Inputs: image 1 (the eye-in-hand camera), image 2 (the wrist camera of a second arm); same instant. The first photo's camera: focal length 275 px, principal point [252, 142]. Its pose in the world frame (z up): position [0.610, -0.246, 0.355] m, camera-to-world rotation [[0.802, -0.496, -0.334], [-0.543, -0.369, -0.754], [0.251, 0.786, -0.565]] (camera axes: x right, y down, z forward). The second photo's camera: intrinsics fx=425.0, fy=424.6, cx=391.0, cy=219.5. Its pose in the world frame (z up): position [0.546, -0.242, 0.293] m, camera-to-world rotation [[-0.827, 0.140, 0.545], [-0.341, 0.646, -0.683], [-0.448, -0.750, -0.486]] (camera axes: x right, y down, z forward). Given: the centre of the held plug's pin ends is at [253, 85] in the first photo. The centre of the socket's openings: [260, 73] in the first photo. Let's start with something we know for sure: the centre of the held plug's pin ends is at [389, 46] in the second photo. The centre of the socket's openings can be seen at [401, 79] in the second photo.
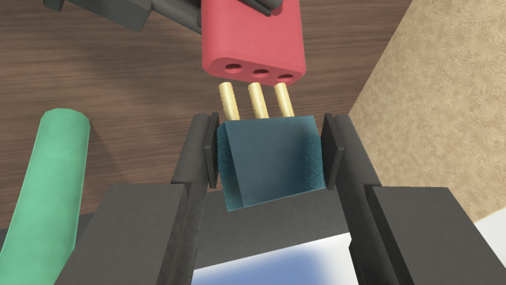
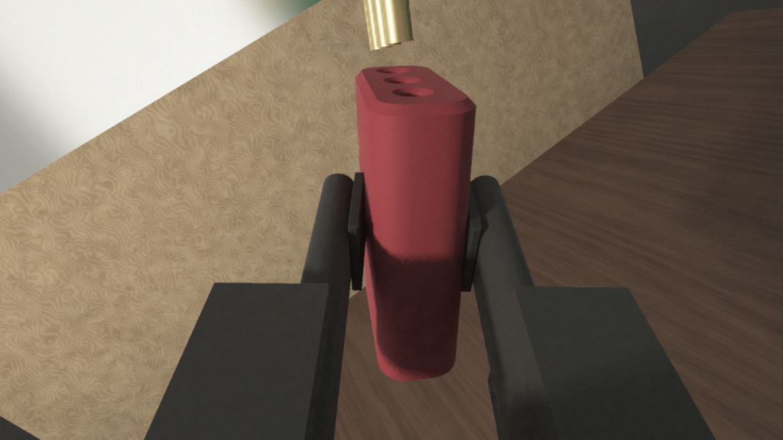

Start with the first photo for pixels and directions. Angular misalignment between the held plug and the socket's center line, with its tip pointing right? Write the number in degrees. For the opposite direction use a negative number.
-10
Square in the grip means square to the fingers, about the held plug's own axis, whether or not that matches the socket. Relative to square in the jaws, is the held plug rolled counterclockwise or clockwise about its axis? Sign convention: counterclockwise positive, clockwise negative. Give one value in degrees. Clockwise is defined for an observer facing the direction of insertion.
-28
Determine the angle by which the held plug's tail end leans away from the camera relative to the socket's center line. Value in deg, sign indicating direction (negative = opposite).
-1
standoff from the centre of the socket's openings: 7.2 mm
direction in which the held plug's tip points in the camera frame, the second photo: [0.14, 0.93, 0.35]
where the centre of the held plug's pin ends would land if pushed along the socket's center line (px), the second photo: [389, 85]
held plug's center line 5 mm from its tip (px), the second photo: [385, 17]
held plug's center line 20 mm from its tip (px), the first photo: [266, 134]
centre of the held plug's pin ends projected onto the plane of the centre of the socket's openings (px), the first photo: [252, 67]
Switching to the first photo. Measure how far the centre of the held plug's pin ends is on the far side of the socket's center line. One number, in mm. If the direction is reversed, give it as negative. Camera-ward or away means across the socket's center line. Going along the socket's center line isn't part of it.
-5.4
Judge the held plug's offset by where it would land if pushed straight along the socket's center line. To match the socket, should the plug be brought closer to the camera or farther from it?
Farther
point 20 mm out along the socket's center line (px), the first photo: [263, 121]
